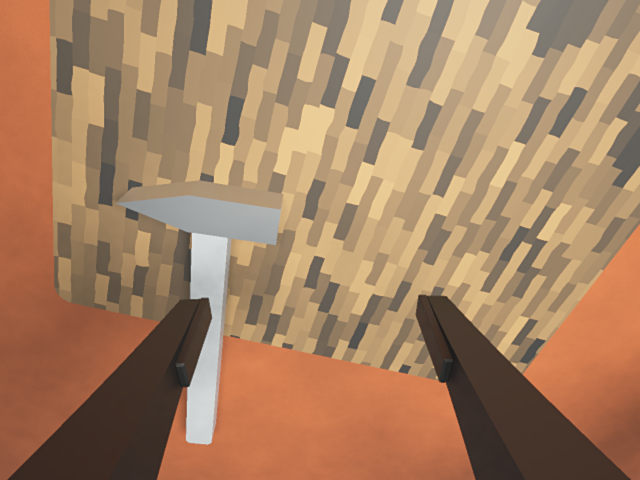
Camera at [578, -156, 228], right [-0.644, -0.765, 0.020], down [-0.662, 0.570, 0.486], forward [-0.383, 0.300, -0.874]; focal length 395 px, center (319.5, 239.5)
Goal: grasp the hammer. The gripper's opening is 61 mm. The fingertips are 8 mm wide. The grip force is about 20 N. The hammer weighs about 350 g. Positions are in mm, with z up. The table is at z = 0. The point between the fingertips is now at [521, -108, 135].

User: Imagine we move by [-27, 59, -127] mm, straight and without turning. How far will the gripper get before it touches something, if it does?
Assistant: About 132 mm
